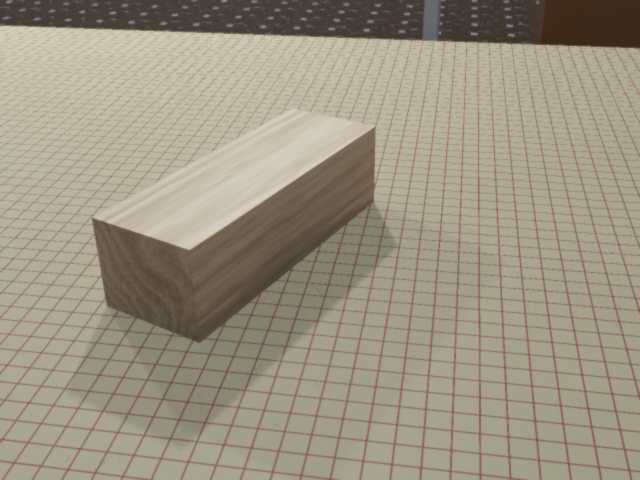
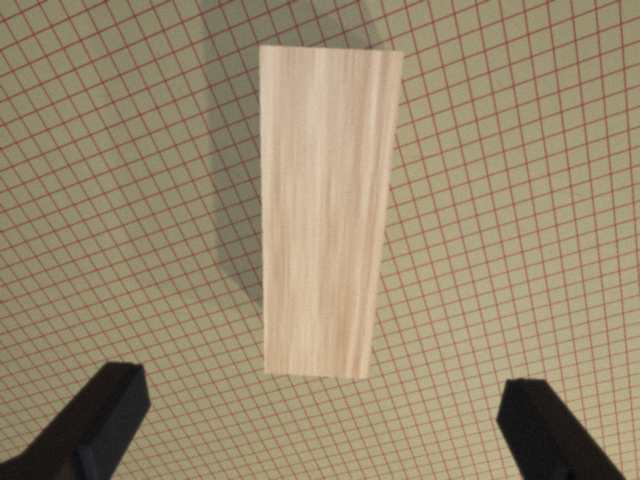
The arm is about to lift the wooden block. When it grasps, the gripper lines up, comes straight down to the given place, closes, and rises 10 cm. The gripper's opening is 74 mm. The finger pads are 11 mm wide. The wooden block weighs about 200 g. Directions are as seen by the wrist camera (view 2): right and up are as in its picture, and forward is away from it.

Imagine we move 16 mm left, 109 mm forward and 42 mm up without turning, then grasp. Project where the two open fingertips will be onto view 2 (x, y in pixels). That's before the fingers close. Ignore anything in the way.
(212, 216) and (365, 221)

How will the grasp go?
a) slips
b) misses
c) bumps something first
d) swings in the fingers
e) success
c

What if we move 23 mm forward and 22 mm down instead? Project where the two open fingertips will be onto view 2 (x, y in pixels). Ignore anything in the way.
(182, 436) and (459, 448)
